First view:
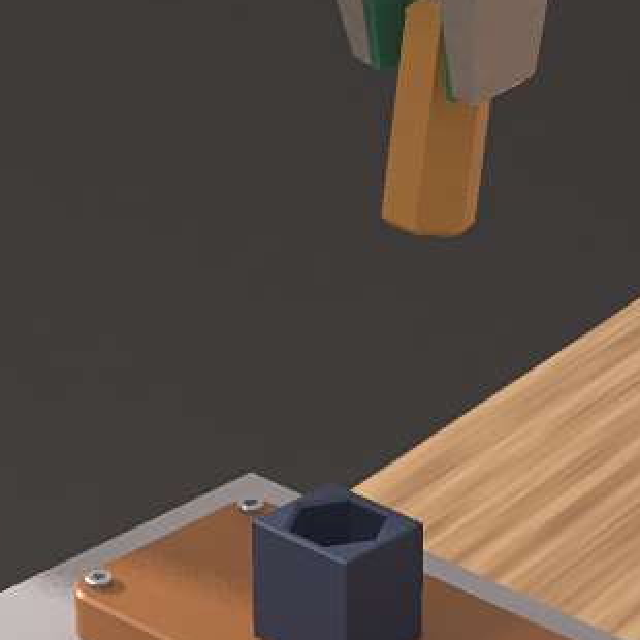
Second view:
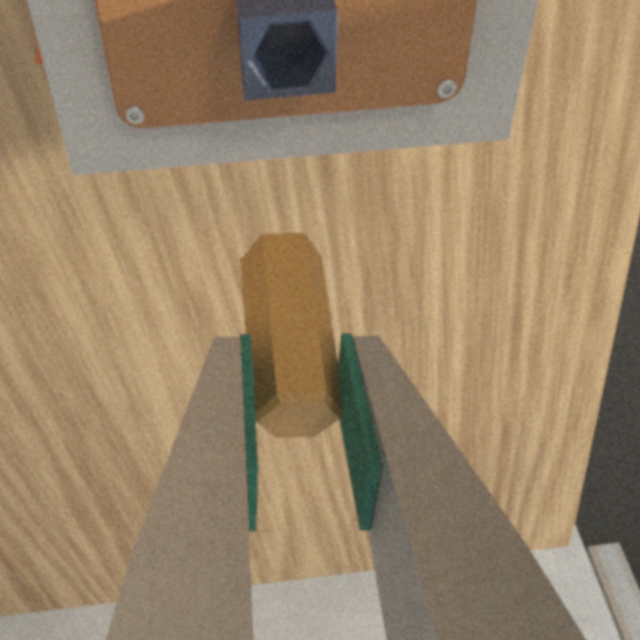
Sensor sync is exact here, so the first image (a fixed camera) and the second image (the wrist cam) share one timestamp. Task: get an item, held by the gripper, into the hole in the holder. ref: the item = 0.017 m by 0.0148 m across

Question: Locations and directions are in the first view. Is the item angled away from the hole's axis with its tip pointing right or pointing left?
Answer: left

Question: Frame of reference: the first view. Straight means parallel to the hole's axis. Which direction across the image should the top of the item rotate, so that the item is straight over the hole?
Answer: Left

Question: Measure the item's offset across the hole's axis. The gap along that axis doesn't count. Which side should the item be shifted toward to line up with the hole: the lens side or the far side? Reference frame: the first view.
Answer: the lens side

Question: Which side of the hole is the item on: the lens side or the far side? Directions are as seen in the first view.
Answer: the far side

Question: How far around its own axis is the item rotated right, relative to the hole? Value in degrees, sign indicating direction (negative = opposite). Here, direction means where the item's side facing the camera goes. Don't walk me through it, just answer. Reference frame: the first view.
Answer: -4

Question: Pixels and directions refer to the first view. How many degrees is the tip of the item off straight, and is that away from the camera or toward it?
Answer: 7°, toward the camera

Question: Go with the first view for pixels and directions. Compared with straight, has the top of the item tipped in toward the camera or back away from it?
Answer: It has tipped 7 degrees back away from the camera.
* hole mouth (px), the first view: (337, 520)
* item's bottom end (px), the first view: (427, 225)
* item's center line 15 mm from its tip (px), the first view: (437, 143)
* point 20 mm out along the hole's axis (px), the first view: (337, 422)
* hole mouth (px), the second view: (289, 58)
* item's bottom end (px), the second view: (280, 254)
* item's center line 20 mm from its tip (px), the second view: (289, 331)
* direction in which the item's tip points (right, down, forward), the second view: [-0.04, -0.82, 0.57]
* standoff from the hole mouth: 5.55 cm
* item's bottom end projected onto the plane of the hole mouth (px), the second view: (265, 120)
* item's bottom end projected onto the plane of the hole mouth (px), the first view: (424, 501)
